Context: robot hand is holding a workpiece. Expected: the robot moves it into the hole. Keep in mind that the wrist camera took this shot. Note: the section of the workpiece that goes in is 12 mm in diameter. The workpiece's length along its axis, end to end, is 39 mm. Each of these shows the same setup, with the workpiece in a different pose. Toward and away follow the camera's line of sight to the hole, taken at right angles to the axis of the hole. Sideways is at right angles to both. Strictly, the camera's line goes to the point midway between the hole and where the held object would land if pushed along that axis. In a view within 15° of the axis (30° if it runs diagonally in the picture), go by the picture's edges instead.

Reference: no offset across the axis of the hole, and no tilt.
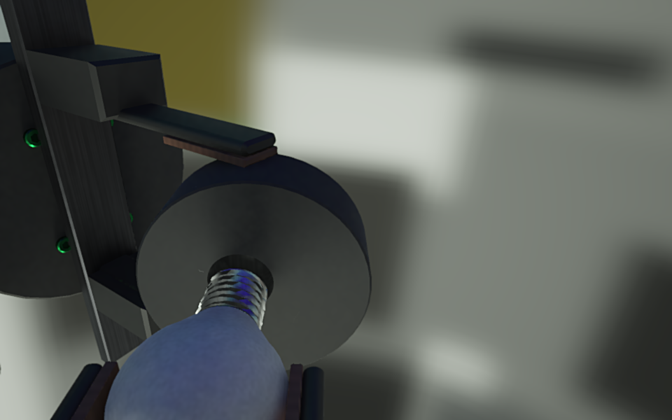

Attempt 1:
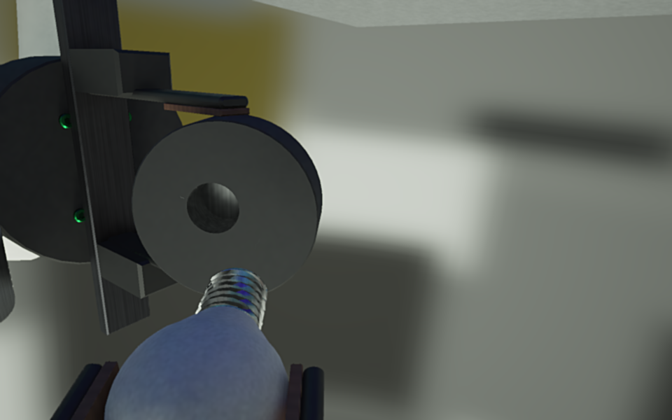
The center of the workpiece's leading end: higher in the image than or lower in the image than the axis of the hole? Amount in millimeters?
Lower, 8 mm
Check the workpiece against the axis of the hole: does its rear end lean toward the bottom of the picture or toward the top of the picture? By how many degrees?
Down, 10°
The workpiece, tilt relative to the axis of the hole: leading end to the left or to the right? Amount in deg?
Left, 3°
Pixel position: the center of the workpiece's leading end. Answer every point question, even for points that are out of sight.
(238, 290)
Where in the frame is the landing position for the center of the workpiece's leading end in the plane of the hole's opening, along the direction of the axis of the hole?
(264, 239)

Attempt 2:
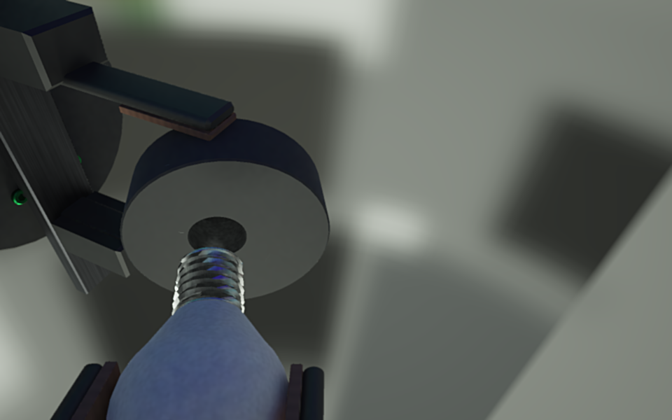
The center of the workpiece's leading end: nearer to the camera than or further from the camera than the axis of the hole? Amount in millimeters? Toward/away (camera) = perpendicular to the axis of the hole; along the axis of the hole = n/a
Nearer, 11 mm
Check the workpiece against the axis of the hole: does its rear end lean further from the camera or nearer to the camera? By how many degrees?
0°
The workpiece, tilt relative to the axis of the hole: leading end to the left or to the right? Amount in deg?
0°
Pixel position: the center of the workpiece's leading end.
(211, 266)
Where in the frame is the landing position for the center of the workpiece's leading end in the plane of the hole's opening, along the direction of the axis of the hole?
(213, 202)

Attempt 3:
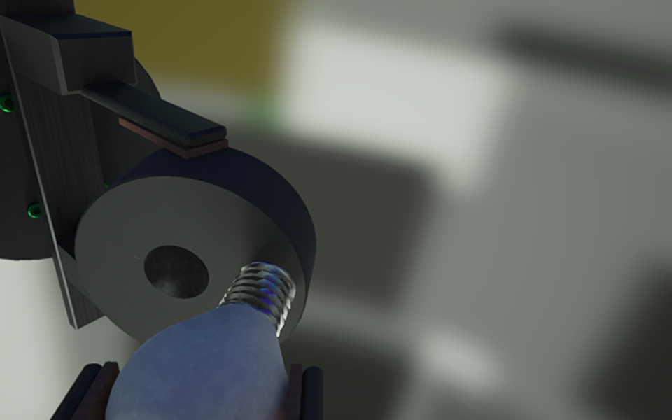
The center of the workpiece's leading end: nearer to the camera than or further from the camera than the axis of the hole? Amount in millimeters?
Nearer, 9 mm
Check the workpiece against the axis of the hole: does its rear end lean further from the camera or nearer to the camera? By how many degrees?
Further, 7°
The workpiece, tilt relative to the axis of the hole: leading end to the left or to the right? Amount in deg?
Right, 6°
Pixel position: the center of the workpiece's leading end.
(267, 283)
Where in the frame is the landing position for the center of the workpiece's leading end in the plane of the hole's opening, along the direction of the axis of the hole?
(270, 275)

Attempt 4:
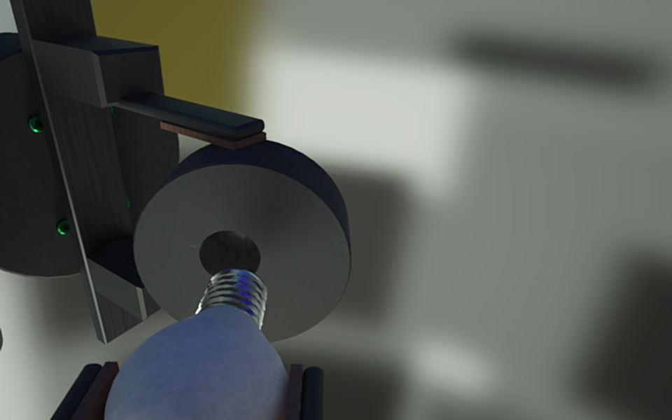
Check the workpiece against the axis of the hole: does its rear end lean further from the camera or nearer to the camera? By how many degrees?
0°
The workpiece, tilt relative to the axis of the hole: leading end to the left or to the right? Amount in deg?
0°
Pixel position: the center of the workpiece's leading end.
(238, 290)
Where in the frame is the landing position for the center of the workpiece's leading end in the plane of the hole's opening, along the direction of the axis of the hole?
(247, 259)
